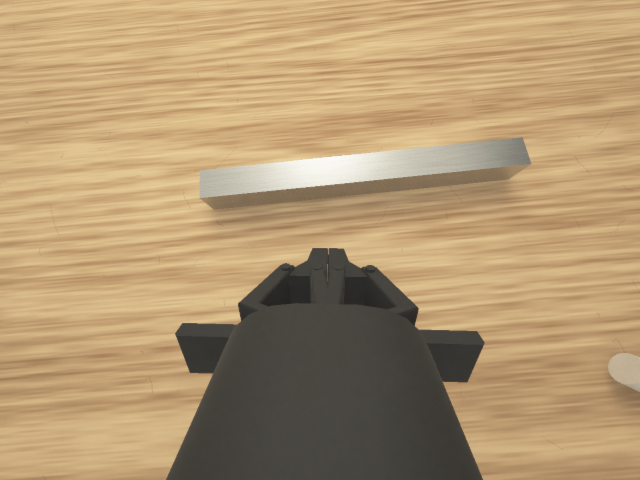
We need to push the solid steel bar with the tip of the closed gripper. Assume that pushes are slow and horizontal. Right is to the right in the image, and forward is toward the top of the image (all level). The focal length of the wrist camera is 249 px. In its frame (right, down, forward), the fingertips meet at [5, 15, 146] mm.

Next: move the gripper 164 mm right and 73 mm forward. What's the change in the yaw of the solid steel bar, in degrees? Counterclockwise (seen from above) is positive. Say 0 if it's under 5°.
0
